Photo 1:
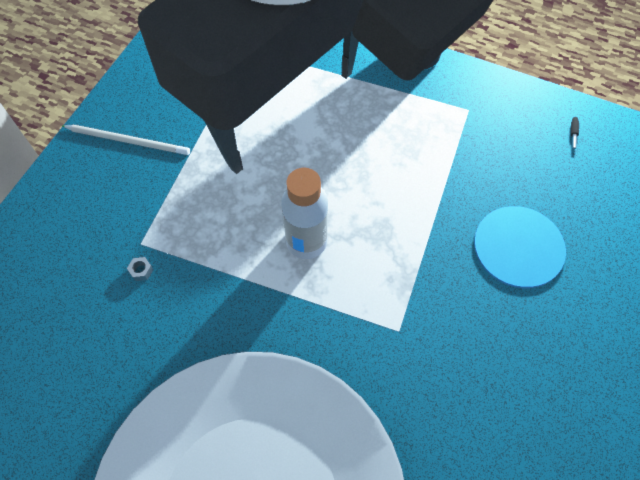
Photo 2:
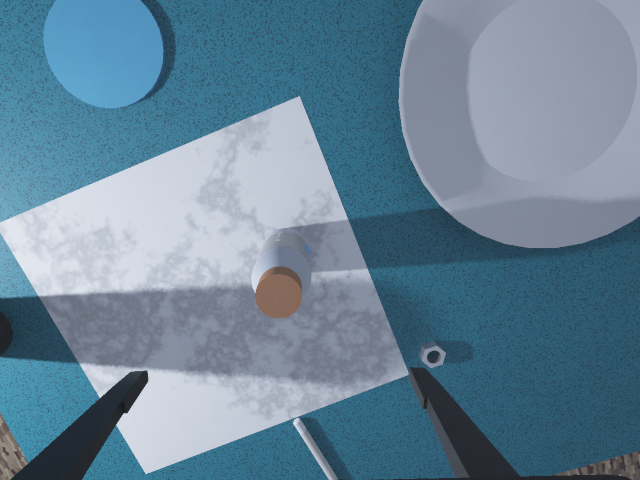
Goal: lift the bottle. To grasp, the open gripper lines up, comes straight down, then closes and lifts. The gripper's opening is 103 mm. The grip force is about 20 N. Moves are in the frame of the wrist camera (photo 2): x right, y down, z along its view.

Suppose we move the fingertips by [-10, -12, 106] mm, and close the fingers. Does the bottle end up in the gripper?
No
